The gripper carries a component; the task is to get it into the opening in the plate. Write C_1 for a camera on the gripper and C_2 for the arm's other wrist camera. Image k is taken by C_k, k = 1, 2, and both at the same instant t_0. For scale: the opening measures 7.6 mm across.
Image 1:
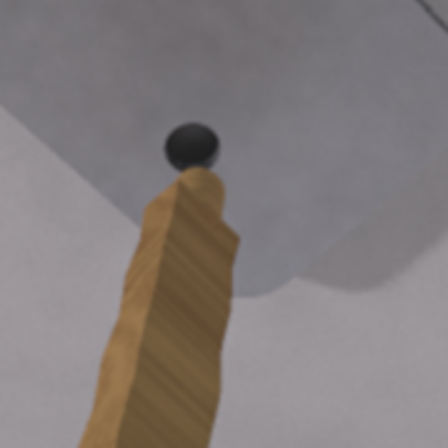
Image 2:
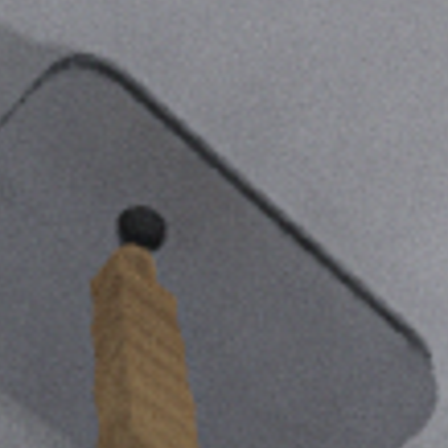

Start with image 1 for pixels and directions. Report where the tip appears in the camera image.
[199, 191]
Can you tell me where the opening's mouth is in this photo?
[192, 148]
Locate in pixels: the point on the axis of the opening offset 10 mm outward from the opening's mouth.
[195, 182]
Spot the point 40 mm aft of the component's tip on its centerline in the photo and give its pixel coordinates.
[161, 377]
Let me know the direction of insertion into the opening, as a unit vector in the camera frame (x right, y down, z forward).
[-0.02, -0.36, 0.93]
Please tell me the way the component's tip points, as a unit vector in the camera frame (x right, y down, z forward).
[0.11, -0.35, 0.93]
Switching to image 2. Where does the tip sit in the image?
[130, 266]
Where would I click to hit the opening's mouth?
[141, 230]
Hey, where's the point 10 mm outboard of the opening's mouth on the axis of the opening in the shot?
[134, 256]
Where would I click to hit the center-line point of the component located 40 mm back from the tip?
[144, 398]
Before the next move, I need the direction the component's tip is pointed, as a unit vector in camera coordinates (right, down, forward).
[-0.16, -0.48, 0.86]
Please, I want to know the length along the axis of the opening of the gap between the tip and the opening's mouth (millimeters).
13.1 mm
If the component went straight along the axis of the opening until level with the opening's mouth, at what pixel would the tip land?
[139, 232]
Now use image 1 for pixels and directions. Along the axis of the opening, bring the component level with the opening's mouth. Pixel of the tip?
[194, 146]
